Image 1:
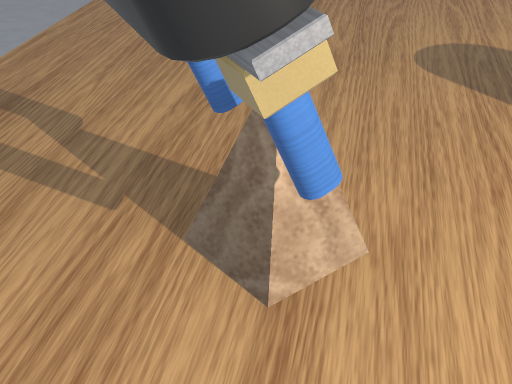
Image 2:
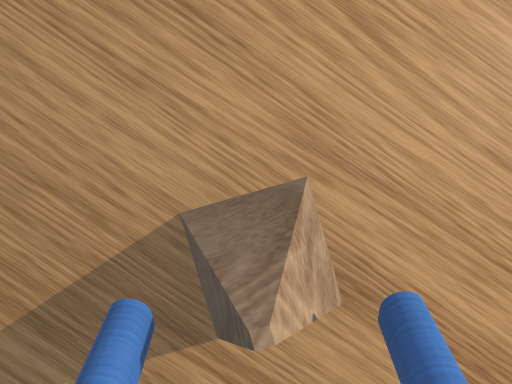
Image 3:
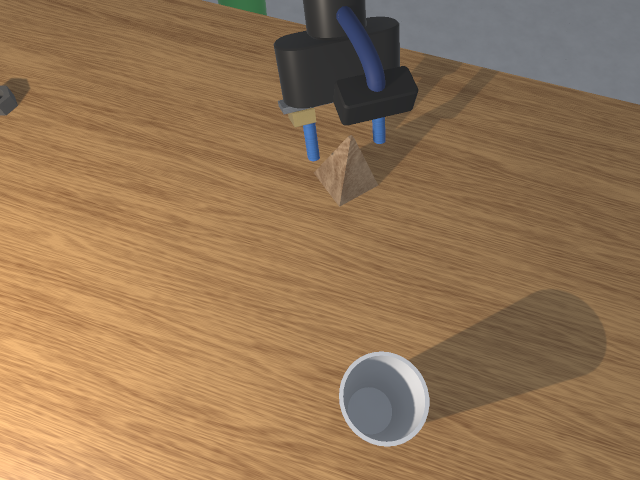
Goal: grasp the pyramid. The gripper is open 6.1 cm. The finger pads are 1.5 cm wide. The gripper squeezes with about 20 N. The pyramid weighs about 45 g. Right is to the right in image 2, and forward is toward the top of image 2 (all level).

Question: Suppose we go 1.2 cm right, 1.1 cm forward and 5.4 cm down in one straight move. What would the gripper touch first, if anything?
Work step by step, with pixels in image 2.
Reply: Path of the gripper's tip: (265, 314) to (292, 240)
Height above the table: 4.9 cm to -0.5 cm
After 3.6 cm, a finger hits the pyramid at (199, 260).
Answer: The pyramid
